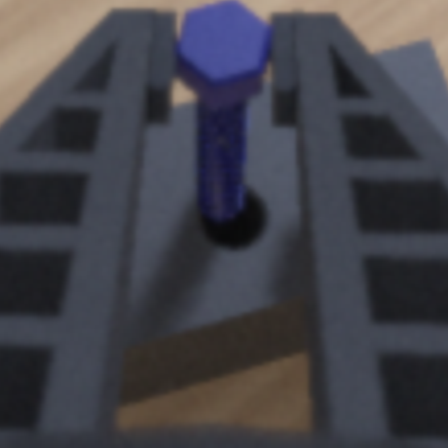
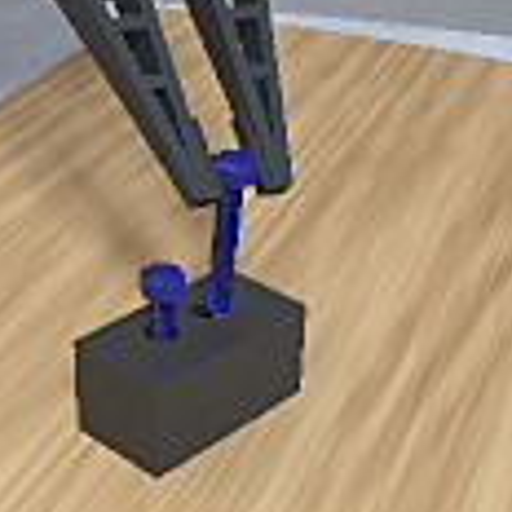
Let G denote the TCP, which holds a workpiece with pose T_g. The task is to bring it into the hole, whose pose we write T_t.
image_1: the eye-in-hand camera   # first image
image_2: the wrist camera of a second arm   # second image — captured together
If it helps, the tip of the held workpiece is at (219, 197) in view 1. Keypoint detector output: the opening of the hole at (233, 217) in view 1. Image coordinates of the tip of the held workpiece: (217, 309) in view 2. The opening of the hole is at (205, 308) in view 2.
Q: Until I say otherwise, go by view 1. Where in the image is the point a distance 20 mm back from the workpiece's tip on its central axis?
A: (221, 121)
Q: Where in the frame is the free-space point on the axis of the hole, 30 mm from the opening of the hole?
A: (253, 114)
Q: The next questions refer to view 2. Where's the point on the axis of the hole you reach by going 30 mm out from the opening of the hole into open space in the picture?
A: (208, 190)
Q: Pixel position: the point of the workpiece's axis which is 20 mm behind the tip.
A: (225, 233)
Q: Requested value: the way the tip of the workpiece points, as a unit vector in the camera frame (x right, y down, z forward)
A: [-0.03, 0.82, 0.57]
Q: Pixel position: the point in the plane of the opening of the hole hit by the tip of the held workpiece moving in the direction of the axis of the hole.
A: (217, 311)
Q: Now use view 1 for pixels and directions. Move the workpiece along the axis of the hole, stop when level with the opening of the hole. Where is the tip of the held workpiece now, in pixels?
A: (219, 198)
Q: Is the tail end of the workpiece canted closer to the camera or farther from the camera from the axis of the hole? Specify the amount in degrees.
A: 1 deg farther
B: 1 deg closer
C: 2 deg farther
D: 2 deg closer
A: C
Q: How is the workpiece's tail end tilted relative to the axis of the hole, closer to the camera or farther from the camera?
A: farther
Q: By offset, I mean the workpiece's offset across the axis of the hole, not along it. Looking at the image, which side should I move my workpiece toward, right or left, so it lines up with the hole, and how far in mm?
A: Right, 2.1 mm
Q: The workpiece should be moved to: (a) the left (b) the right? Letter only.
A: b
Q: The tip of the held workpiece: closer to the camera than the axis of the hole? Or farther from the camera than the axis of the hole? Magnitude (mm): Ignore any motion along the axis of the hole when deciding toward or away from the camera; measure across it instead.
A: 1.9 mm farther
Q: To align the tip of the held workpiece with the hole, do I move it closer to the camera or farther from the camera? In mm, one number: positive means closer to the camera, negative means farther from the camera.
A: 1.9
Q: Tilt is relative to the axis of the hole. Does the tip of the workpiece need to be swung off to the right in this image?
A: No.
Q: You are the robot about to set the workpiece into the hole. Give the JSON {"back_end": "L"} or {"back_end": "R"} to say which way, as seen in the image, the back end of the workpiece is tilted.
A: {"back_end": "L"}
